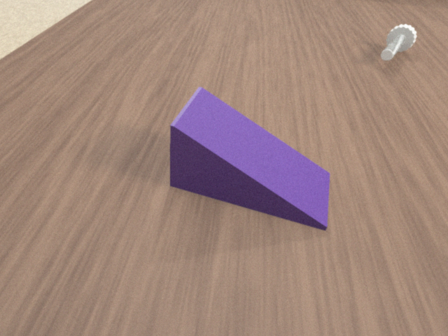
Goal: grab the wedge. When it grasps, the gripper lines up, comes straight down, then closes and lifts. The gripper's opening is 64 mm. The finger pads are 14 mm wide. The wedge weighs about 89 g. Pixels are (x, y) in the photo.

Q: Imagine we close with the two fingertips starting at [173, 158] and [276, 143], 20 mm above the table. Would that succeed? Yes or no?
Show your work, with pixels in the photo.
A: Way in: a finger hits the wedge at [173, 122].
Answer: No
